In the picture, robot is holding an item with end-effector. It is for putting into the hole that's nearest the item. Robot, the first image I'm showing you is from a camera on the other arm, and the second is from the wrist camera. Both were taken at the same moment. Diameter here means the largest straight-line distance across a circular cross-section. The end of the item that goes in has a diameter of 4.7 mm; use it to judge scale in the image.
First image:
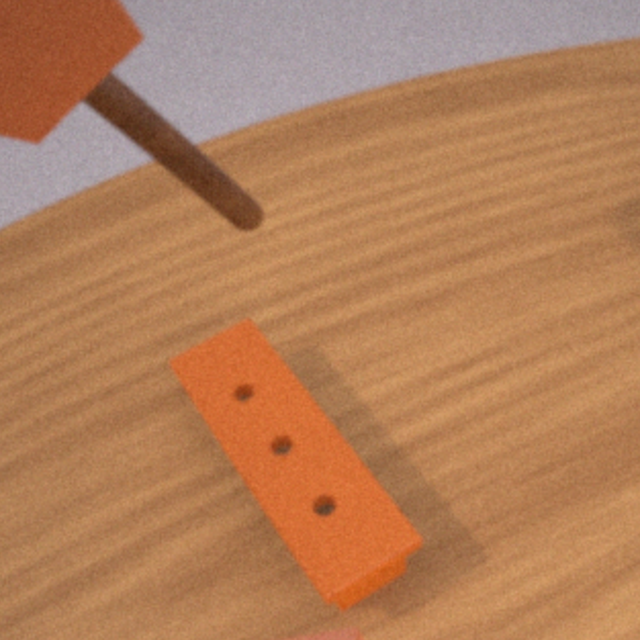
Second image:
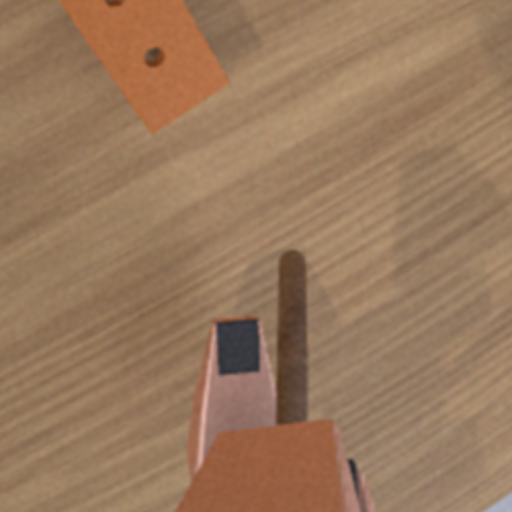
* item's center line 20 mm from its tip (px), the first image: [166, 145]

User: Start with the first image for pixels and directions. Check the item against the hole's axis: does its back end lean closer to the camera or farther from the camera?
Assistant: closer

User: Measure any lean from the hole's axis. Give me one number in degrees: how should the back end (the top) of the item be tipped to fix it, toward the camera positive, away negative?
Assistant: -7.2°
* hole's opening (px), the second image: [154, 57]
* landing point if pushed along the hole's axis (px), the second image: [152, 57]
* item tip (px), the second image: [292, 252]
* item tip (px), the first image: [256, 223]
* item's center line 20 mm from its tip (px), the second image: [292, 353]

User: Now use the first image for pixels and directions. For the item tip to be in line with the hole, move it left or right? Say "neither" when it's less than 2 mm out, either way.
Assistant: neither
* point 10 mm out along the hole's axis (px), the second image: [165, 73]

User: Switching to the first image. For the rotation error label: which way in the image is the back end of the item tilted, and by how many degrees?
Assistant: Left, 26.1°

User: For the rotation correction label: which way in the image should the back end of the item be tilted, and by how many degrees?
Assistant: Right, 26.1°
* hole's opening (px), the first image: [324, 505]
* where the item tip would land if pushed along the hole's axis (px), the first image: [322, 505]

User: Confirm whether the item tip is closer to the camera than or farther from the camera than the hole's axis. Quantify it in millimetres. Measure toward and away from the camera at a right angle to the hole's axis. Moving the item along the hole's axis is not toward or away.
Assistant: 0.1 mm farther

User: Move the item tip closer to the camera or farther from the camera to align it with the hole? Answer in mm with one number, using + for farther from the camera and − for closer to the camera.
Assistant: -0.1

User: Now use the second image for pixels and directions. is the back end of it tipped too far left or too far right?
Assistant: left

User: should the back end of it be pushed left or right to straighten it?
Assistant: right

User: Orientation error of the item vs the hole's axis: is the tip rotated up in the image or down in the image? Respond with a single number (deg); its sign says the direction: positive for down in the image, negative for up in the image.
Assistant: -8.7

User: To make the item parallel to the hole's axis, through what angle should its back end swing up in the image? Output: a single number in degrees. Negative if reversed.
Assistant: 8.7
